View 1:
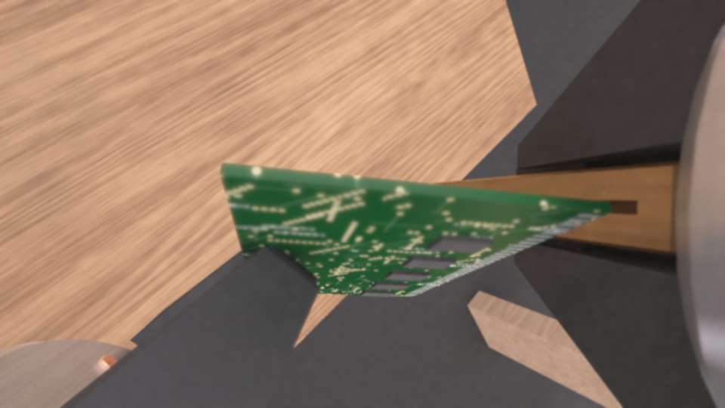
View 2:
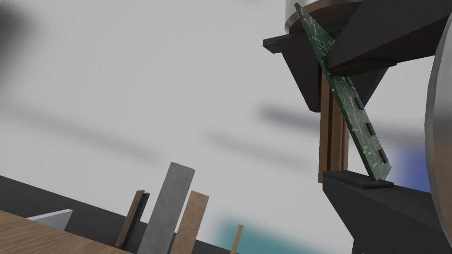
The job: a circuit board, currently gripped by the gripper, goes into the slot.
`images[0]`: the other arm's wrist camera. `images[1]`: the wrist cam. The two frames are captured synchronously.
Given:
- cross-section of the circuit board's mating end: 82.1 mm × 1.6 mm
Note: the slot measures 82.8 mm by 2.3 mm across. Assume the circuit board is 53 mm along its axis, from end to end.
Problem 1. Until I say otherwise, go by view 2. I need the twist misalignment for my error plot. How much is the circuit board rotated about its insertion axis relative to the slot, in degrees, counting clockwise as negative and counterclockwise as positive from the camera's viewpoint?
23°
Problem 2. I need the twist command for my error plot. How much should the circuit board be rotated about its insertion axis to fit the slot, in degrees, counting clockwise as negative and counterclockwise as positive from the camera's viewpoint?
-23°
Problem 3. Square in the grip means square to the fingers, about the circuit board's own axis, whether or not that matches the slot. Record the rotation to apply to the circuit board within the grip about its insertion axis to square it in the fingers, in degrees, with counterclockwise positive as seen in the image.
-23°
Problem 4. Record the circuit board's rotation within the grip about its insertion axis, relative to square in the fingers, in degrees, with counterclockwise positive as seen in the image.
+23°
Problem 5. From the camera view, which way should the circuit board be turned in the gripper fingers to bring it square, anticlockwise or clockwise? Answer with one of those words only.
clockwise
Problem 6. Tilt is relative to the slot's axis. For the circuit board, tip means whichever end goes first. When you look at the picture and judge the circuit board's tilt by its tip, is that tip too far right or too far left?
The tip is too far right.
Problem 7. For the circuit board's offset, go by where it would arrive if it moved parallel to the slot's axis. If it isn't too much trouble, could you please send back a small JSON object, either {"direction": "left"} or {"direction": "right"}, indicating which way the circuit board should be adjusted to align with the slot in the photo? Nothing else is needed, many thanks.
{"direction": "left"}
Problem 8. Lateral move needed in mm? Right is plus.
-16 mm
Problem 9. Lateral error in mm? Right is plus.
16 mm
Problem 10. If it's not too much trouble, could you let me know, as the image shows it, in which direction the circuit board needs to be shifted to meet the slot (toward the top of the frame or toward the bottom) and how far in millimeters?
Toward the bottom of the frame, 6 mm
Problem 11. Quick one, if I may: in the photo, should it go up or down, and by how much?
Down, 6 mm
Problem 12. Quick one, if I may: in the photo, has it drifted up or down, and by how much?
Up, 6 mm
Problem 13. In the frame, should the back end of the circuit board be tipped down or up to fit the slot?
up
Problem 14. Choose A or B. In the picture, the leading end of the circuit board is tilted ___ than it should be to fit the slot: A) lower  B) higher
B
